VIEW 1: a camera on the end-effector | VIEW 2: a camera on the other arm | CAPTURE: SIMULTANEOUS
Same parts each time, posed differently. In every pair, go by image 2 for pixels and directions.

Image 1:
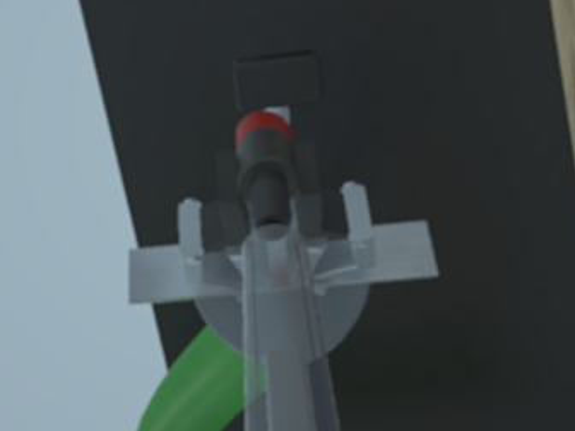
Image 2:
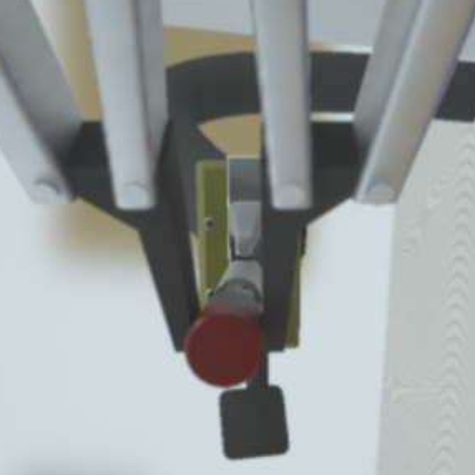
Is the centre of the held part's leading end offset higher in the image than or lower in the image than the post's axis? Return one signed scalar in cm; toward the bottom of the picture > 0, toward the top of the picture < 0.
0.00
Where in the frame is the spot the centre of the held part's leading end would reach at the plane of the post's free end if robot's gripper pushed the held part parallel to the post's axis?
(236, 306)

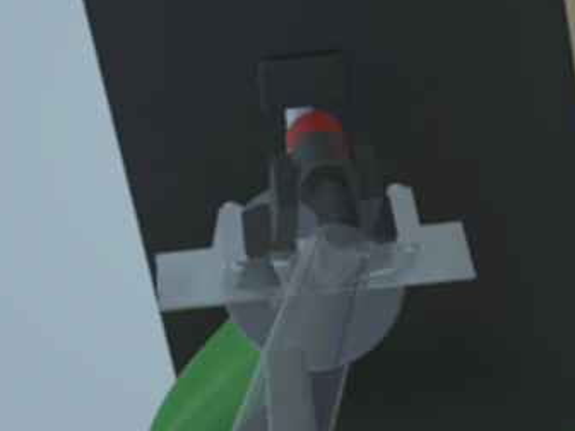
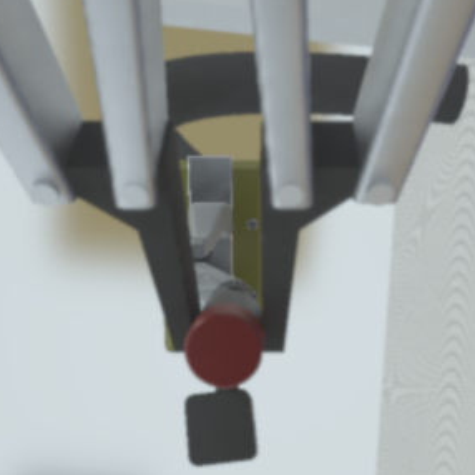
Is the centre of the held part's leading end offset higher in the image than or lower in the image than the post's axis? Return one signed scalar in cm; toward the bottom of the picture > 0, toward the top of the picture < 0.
+0.03
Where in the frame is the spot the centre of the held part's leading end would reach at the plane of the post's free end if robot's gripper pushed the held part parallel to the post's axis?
(231, 307)

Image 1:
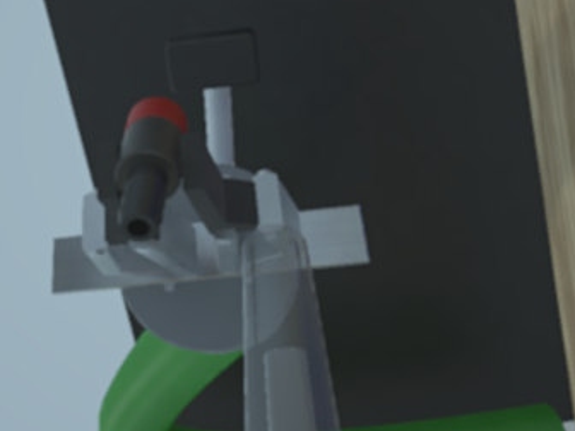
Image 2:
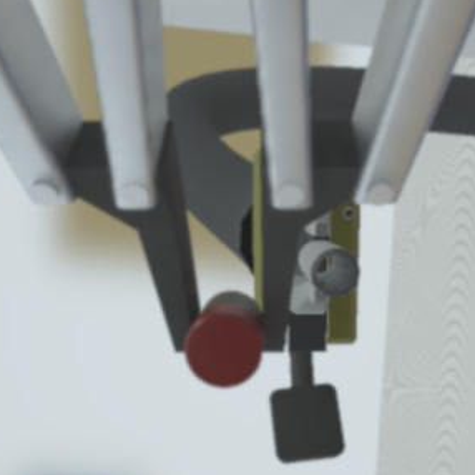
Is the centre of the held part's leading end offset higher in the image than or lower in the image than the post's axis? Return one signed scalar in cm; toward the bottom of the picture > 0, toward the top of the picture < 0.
-0.96
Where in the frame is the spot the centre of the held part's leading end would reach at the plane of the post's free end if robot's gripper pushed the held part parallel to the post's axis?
(335, 273)

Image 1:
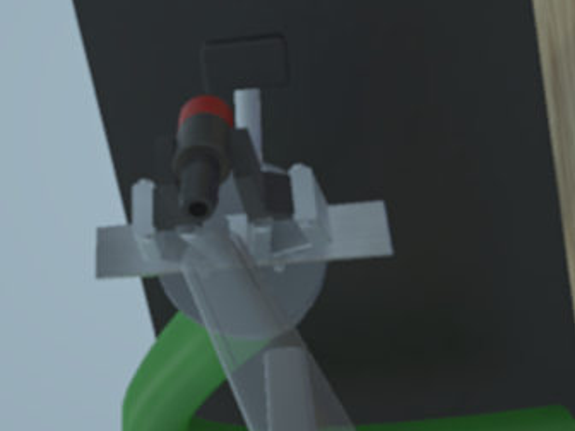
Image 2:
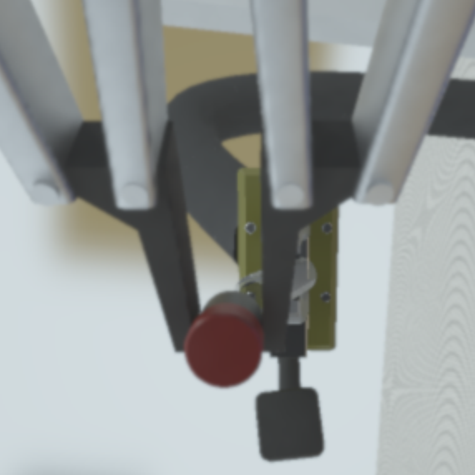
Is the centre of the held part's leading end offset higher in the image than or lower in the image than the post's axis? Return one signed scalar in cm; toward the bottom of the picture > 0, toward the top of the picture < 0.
+0.10
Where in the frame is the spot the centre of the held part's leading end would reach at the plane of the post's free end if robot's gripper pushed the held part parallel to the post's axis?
(251, 309)
